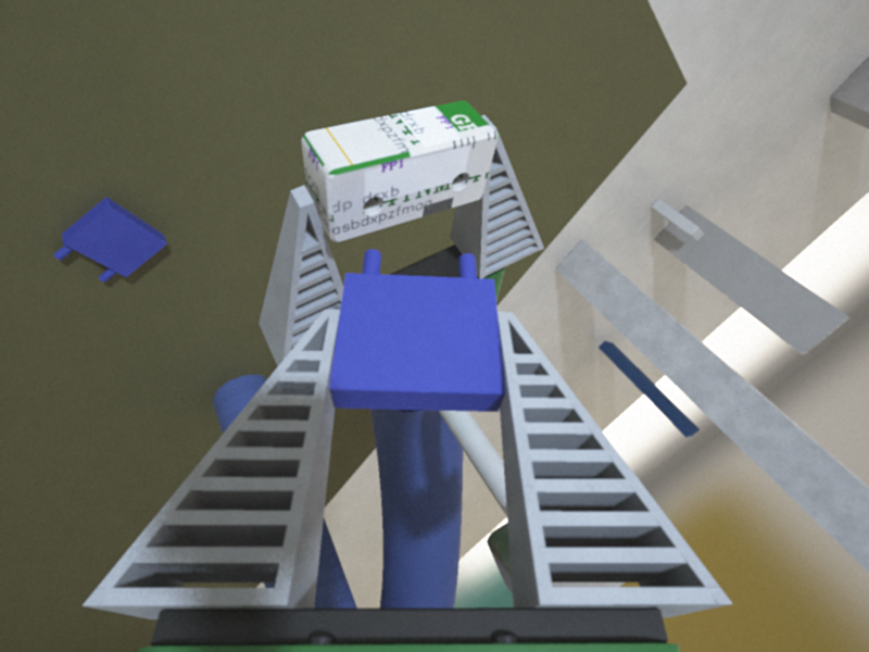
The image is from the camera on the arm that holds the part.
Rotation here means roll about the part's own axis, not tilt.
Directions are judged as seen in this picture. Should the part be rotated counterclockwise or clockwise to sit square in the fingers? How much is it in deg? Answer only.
2 degrees counterclockwise

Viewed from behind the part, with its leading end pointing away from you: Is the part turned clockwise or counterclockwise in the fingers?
clockwise

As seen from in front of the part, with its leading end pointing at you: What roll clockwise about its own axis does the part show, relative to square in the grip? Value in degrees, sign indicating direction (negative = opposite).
-2
